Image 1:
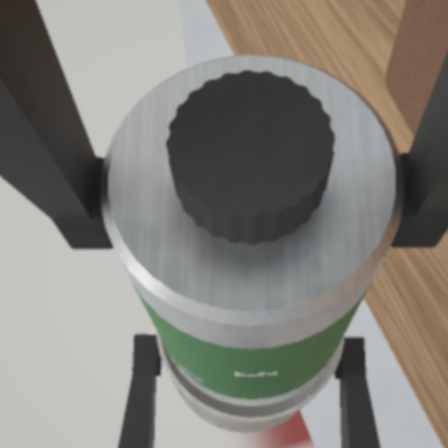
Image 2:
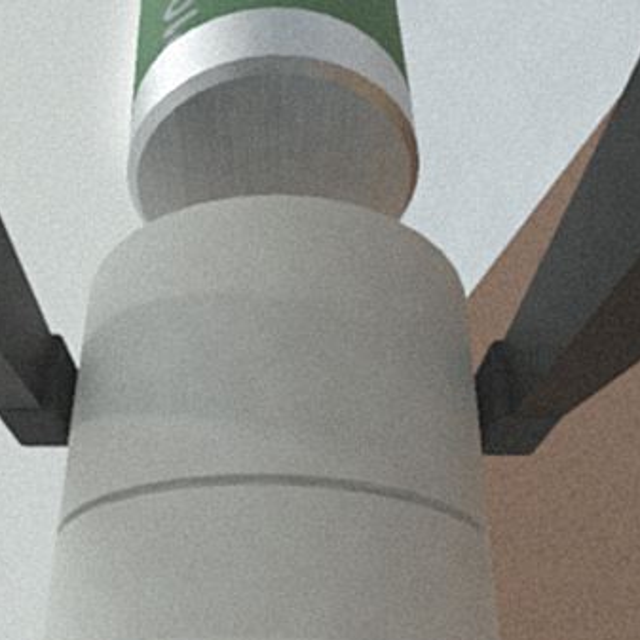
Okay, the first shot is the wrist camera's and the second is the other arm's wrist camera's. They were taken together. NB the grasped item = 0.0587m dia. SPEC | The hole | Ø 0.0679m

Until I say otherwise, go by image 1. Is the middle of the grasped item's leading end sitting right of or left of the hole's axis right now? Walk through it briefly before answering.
Leading end at [250, 317], hole at [250, 324]
Gap along the axis ≈ 29.1 mm
Pushed straight in, it lands at [247, 335]
Its miss has a component of 2.8 px left
Scale that way ≈ 2.67 px/mm
Offset = 2.8 / 2.67 = 1.0 mm
Final answer: Left

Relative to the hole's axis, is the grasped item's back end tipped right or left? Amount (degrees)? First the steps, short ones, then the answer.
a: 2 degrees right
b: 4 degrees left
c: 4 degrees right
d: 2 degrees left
Leading end at [250, 317]
50 mm back along its center line: [250, 262]
If it were straight, that would be at [258, 271]
The difference has a component of 7.9 px left
At about 3.88 px/mm, that's 7.9 / 3.88 = 2.0 mm
Its back end leans asin(2.0 / 50) = 2° that way, so its leading end points right
Final answer: d

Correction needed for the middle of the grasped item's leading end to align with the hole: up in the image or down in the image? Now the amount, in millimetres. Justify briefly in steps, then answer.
Leading end at [250, 317], hole at [250, 324]
Gap along the axis ≈ 29.1 mm
Pushed straight in, it lands at [247, 335]
Its miss has a component of 10.5 px down in the image
Scale that way ≈ 2.63 px/mm
Offset = 10.5 / 2.63 = 4.0 mm
Final answer: Up, 4.0 mm

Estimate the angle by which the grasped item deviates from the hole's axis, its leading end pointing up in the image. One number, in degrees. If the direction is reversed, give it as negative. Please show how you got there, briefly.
Leading end at [250, 317]
50 mm back along its center line: [250, 262]
If it were straight, that would be at [258, 271]
The difference has a component of 9.3 px up in the image
At about 3.7 px/mm, that's 9.3 / 3.7 = 2.5 mm
Its back end leans asin(2.5 / 50) = 3° that way, so its leading end points down in the image
Final answer: -3
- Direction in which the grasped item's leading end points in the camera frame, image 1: [0.06, 0.36, 0.93]
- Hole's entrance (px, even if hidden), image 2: [275, 326]
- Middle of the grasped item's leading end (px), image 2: [273, 192]
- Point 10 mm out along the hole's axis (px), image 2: [276, 283]
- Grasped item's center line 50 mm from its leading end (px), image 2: [267, 32]
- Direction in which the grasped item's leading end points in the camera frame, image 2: [0.01, 0.89, -0.45]
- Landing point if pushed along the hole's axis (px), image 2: [270, 313]

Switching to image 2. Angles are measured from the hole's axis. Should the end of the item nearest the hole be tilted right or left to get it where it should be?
left

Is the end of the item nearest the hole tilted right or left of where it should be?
right
